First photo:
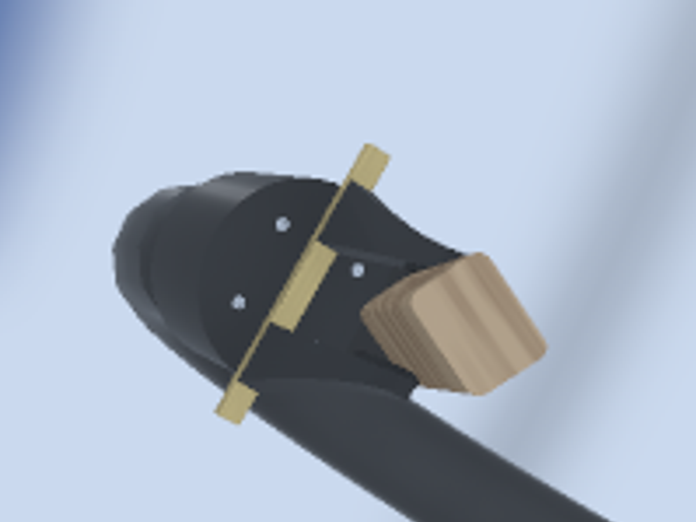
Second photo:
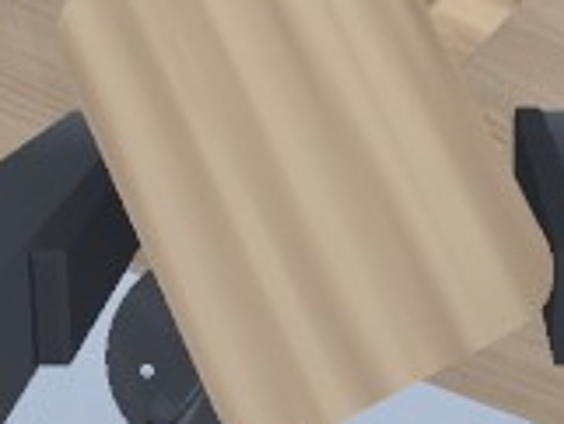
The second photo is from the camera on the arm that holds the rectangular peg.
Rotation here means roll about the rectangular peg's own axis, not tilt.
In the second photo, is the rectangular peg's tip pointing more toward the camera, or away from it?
Away
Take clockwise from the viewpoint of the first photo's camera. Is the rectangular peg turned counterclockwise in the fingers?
No
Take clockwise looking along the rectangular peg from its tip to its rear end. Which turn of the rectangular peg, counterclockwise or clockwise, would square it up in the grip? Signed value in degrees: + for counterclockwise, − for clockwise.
27
